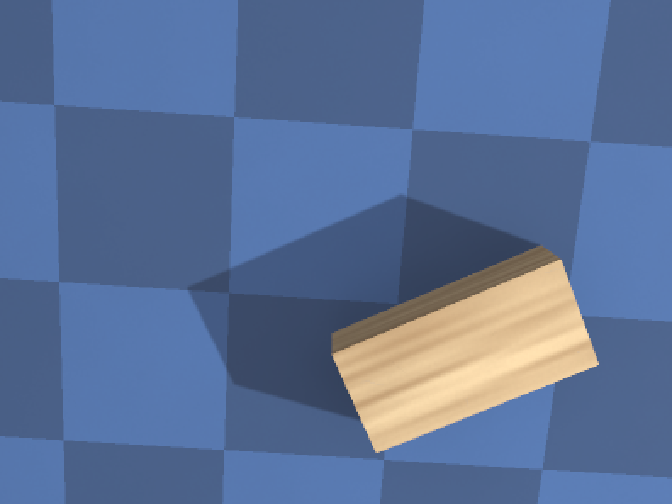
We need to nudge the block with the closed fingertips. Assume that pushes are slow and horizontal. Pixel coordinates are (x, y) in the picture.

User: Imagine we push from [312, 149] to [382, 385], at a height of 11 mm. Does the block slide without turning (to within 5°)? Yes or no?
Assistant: No
